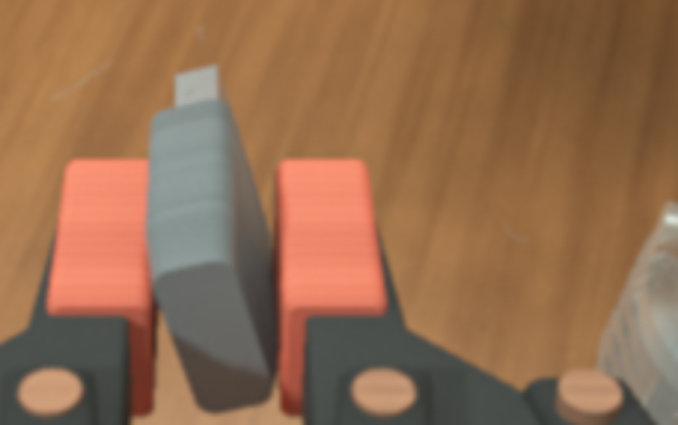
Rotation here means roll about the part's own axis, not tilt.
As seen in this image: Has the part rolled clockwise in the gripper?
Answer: no
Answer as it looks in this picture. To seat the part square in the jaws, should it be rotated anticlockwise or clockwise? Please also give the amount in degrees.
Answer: clockwise, 15°
